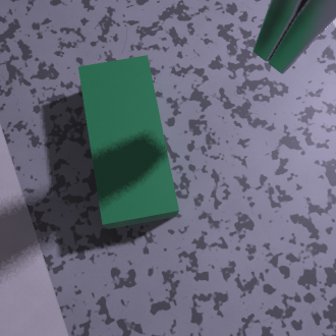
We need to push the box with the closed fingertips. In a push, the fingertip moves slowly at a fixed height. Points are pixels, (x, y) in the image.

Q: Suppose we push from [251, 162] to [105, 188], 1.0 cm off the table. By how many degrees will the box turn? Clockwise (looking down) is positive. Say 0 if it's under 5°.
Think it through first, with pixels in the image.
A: In the image, it goes mostly left.
The center of mass is at [127, 143].
The push's line passes below the center of mass.
Pushing left, below the center of mass, turns it clockwise.
Answer: 48
